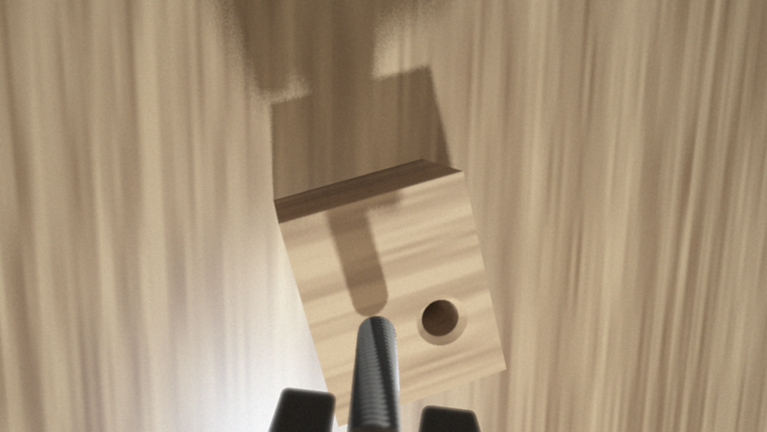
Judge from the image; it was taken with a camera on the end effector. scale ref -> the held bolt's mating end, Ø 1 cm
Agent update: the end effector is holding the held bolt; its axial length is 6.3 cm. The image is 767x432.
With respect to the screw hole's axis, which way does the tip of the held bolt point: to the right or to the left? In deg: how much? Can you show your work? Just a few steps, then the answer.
Tip at (376, 333)
30 mm back along its center line: (375, 390)
If it were straight, that would be at (405, 385)
The difference has a component of 29.3 px to the left
At about 4.75 px/mm, that's 29.3 / 4.75 = 6.2 mm
Its back end leans asin(6.2 / 30) = 12° that way, so its tip points to the right
Answer: 12 degrees right
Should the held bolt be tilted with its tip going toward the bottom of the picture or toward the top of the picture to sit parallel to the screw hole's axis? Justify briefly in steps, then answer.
Tip at (376, 333)
30 mm back along its center line: (375, 390)
If it were straight, that would be at (405, 385)
The difference has a component of 3.6 px toward the bottom of the picture
At about 4.52 px/mm, that's 3.6 / 4.52 = 0.8 mm
Its back end leans asin(0.8 / 30) = 2° that way, so its tip points toward the top of the picture
Answer: down
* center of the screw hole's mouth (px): (442, 320)
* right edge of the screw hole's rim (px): (460, 319)
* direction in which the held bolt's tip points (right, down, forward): [0.00, -0.21, 0.98]
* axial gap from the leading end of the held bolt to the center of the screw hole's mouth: 8.8 mm
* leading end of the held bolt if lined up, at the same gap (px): (452, 331)
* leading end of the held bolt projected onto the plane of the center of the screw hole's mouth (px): (370, 321)
